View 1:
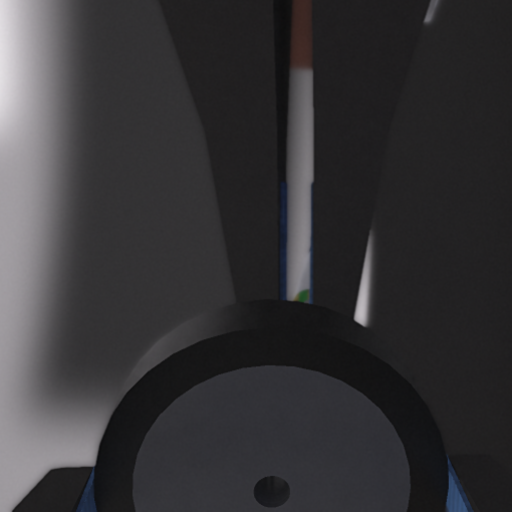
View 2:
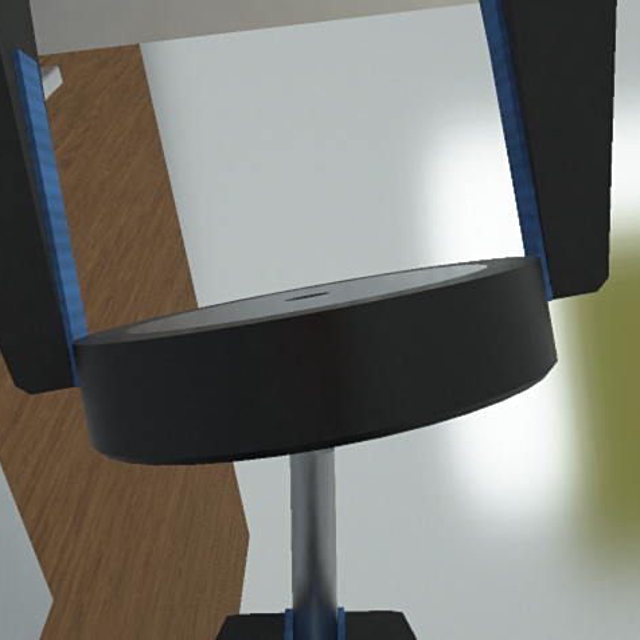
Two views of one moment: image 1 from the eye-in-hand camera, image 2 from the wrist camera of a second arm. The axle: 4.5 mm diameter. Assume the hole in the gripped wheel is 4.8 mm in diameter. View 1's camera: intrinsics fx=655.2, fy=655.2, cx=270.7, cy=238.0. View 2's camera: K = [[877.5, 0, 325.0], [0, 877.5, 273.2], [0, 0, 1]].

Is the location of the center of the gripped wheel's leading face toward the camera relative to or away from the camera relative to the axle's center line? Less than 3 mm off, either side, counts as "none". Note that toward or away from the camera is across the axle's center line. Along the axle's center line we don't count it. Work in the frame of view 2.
none
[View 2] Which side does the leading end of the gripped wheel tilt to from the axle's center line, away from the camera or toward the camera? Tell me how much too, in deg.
0°
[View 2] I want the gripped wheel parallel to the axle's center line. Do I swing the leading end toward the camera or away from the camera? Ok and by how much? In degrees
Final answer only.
0°
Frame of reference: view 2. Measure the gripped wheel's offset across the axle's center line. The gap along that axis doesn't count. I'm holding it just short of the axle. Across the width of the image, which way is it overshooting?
To the right.
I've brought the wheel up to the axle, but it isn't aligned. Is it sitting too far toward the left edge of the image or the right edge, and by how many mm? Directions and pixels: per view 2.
The right edge, 1.4 mm
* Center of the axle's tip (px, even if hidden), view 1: (284, 424)
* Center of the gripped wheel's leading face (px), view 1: (270, 446)
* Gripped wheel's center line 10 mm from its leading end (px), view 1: (271, 490)
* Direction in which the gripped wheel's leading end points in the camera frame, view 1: [-0.02, -0.27, 0.96]
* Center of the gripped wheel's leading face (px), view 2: (325, 397)
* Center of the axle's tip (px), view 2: (312, 449)
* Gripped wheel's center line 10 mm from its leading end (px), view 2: (307, 299)
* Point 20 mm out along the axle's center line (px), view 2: (309, 248)
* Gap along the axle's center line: 5.1 mm
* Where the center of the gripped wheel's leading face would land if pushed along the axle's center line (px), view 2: (326, 448)
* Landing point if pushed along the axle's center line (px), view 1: (275, 427)
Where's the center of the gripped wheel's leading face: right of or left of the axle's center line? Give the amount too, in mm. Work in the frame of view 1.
Left, 1.2 mm
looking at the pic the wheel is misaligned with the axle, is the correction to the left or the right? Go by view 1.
to the right
